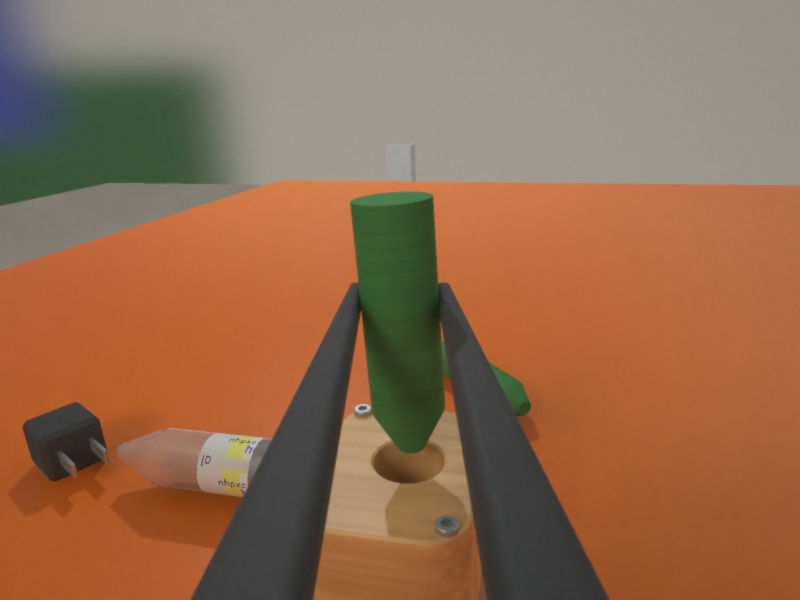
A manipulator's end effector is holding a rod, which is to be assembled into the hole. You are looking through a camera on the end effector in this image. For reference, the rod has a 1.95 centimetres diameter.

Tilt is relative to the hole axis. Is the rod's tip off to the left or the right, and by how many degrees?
The right, 2°
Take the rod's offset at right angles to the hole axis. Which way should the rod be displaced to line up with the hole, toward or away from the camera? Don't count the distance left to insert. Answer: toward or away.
away
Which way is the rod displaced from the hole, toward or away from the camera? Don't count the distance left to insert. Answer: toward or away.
toward
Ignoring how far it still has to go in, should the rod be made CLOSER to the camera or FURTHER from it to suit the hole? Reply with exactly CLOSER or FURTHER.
FURTHER
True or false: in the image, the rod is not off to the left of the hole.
True
